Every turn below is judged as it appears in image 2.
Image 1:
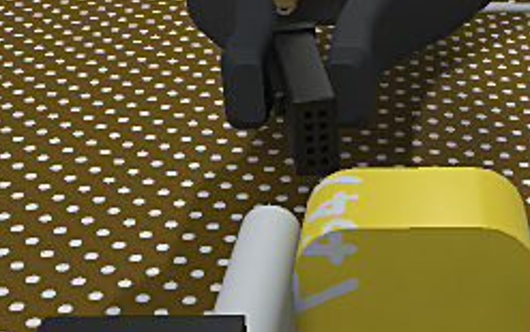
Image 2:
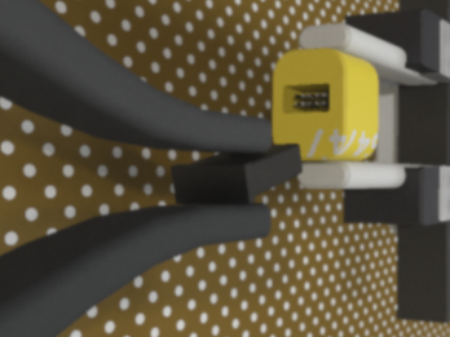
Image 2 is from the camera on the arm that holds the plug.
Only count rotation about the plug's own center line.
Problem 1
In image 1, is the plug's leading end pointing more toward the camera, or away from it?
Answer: toward
